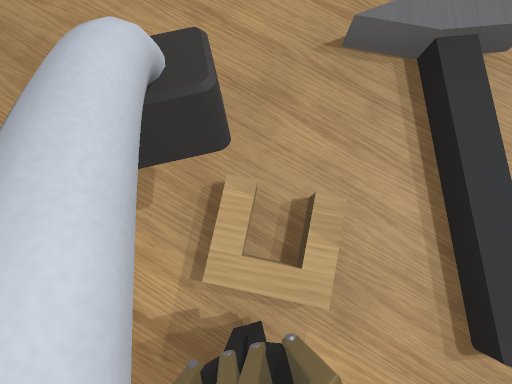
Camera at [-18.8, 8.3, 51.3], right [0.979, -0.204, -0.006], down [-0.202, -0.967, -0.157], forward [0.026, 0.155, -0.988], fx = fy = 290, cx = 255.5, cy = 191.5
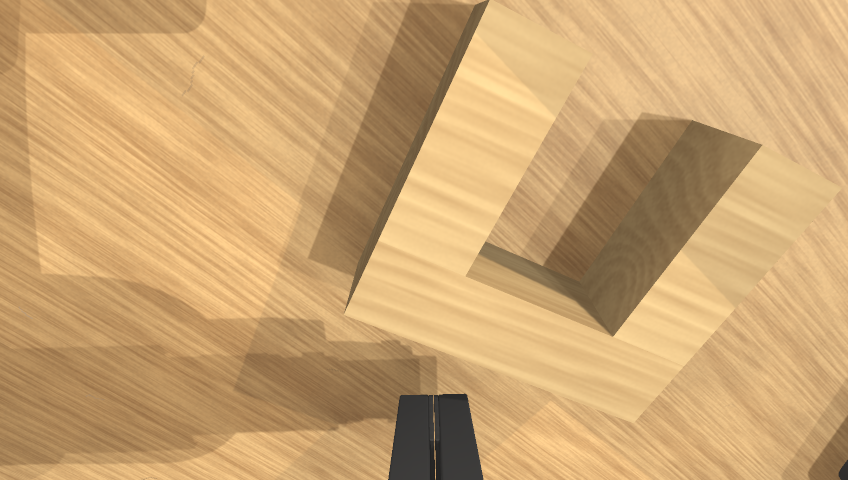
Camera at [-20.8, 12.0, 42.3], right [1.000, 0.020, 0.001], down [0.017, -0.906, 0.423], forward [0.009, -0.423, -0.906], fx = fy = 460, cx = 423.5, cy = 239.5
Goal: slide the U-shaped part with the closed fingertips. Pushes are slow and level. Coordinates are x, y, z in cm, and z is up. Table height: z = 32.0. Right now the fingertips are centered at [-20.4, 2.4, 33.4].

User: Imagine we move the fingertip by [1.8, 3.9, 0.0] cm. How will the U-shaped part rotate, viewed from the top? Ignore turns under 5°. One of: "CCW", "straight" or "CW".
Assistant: straight

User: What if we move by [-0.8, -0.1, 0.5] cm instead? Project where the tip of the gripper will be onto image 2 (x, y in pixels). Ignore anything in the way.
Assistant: [401, 445]

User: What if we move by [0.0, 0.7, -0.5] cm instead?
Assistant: [434, 393]
